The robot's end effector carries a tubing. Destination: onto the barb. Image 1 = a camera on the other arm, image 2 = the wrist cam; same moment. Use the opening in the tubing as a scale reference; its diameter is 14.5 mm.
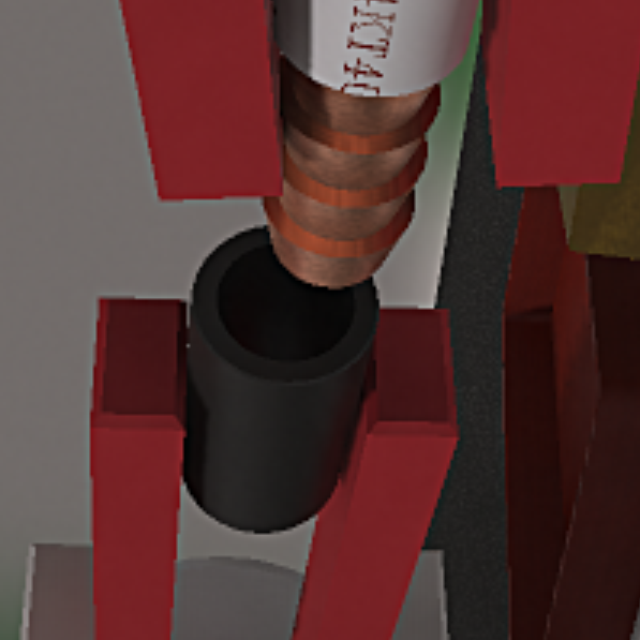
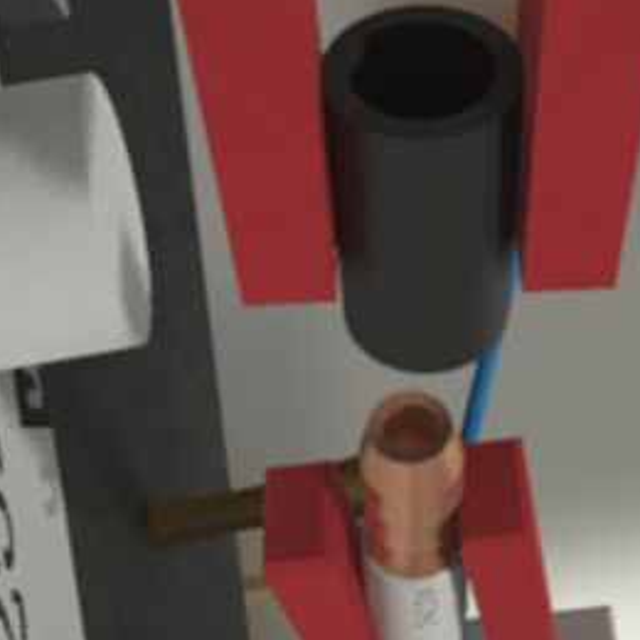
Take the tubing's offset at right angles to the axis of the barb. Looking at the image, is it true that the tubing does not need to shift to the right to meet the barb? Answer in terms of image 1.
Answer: No

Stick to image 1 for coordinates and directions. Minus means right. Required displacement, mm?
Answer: -3 mm

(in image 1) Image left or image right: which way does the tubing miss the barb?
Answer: Image left

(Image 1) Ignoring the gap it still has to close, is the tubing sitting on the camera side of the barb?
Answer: No

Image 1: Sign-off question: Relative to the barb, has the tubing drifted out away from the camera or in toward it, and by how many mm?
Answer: Out away from the camera, 4 mm

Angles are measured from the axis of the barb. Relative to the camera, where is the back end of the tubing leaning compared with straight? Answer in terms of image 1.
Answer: Away from the camera
